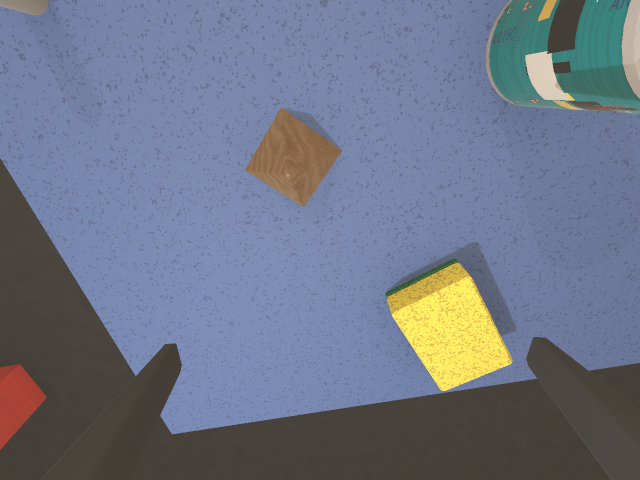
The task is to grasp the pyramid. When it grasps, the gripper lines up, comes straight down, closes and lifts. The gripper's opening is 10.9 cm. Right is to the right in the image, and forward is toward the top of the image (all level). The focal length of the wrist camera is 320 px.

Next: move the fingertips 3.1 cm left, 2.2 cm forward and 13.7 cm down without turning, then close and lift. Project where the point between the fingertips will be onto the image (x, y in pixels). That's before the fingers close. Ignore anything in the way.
(288, 176)

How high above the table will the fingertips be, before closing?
2.9 cm

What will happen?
It slips out of the fingers as they lift.
